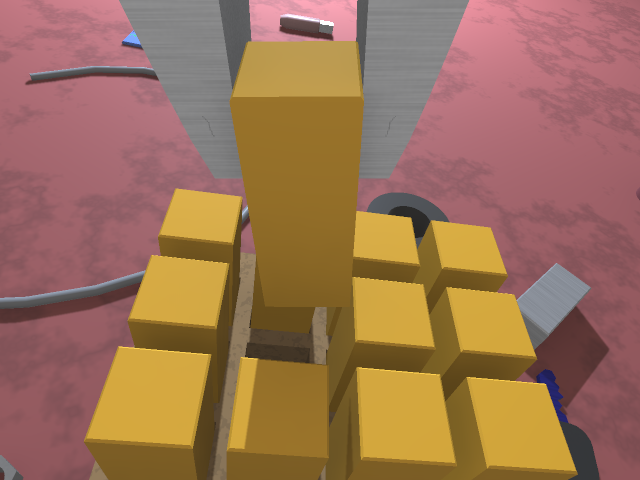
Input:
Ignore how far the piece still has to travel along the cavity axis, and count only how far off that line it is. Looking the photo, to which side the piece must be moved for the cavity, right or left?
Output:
Left

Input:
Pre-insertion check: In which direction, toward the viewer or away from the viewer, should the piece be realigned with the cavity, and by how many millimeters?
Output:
Toward the viewer, 5.5 mm

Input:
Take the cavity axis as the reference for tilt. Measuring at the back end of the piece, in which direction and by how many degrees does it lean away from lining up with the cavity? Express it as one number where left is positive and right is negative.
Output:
+9°

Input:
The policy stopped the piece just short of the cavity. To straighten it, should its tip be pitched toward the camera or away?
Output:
Its tip should be pitched toward the camera.

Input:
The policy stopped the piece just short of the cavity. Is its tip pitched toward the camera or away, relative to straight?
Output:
Its tip is pitched away from the camera.

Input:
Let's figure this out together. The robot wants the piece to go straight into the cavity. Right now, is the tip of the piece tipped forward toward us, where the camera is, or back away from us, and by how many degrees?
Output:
Back away from us, 2 degrees.
